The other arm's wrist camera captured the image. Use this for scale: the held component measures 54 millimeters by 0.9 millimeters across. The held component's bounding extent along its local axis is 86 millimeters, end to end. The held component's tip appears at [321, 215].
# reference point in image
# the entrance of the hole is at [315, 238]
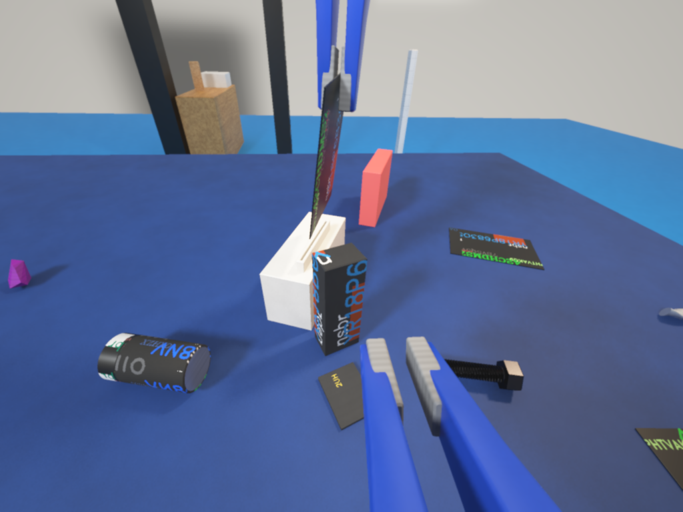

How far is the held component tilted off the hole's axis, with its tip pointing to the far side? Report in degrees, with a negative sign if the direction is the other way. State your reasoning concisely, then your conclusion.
Tip at [321, 215]
50 mm back along its center line: [330, 145]
If it were straight, that would be at [320, 140]
The difference has a component of 3.7 px to the near side
At about 0.46 px/mm, that's 3.7 / 0.46 = 8.0 mm
Its tail end leans asin(8.0 / 50) = 9° that way, so its tip points to the far side
Answer: +9
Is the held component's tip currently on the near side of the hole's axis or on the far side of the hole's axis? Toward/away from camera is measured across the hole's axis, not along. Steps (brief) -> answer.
Tip at [321, 215], hole at [315, 238]
Gap along the axis ≈ 17.1 mm
Pushed straight in, it lands at [321, 236]
Its miss has a component of 2.0 px to the far side
Scale that way ≈ 0.74 px/mm
Offset = 2.0 / 0.74 = 2.7 mm
Answer: far side
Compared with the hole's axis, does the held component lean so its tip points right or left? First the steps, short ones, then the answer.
Tip at [321, 215]
50 mm back along its center line: [330, 145]
If it were straight, that would be at [320, 140]
The difference has a component of 9.5 px right
At about 1.72 px/mm, that's 9.5 / 1.72 = 5.5 mm
Its tail end leans asin(5.5 / 50) = 6° that way, so its tip points left
Answer: left
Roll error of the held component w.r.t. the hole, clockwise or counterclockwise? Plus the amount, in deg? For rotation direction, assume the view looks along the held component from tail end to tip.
counterclockwise, 3 degrees
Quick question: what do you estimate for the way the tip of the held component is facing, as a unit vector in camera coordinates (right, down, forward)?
[-0.16, 0.71, 0.69]
